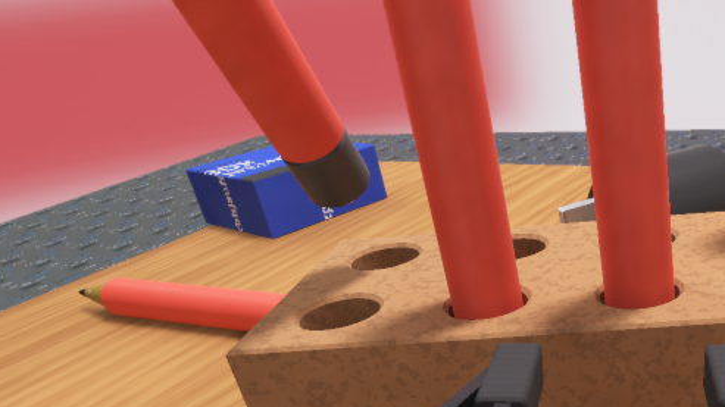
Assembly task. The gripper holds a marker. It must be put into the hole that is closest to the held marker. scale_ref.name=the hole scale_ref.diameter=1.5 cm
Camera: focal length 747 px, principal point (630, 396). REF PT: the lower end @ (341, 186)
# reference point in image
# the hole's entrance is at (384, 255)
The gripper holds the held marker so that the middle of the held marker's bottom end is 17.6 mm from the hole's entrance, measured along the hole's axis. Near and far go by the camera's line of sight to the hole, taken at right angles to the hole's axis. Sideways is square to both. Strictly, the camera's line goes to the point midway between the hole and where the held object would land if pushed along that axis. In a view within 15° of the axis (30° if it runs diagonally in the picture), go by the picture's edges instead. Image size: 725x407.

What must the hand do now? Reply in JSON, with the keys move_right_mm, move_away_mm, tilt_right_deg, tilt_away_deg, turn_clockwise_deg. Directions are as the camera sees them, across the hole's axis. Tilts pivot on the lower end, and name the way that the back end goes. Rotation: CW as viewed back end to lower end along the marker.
{"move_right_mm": 4.8, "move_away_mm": 5.2, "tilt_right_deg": 13, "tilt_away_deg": 27, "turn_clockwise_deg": 0}

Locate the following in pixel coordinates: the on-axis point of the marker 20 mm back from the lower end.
(290, 107)

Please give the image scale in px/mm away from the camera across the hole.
1.4

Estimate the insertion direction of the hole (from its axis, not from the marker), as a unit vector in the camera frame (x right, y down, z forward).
[0.08, 0.85, 0.52]

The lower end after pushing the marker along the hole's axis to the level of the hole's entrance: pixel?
(364, 267)

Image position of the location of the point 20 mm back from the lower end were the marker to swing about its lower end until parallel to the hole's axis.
(310, 81)

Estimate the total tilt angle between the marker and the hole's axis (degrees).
30
